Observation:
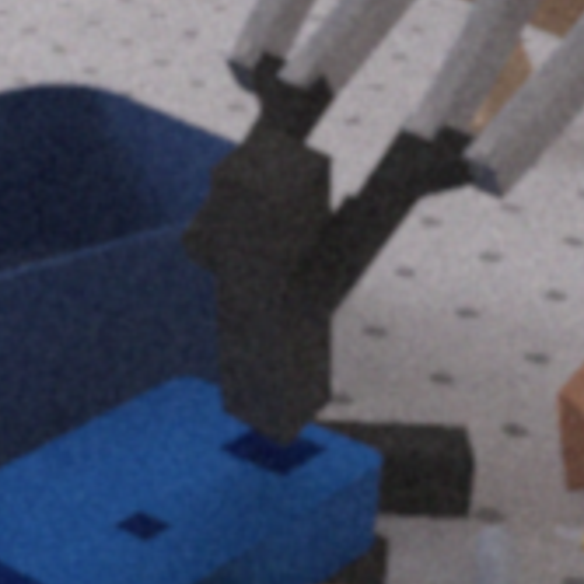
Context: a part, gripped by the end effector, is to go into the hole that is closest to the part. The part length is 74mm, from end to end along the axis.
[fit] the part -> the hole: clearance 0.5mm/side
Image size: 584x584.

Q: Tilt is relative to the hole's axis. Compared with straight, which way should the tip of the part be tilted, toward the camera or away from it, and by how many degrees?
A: Toward the camera, 19.9°
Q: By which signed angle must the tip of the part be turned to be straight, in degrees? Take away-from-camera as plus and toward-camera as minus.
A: -19.9°
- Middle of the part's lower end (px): (277, 406)
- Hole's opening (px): (273, 448)
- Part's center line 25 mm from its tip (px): (275, 330)
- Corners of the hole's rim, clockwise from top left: (216, 448), (264, 421), (330, 447), (282, 477)
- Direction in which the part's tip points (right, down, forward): [0.11, 0.76, 0.64]
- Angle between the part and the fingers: 67.2 degrees
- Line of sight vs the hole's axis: 61.3 degrees
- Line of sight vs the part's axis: 42.7 degrees
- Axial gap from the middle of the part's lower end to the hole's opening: 11 mm
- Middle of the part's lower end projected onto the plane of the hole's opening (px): (274, 448)
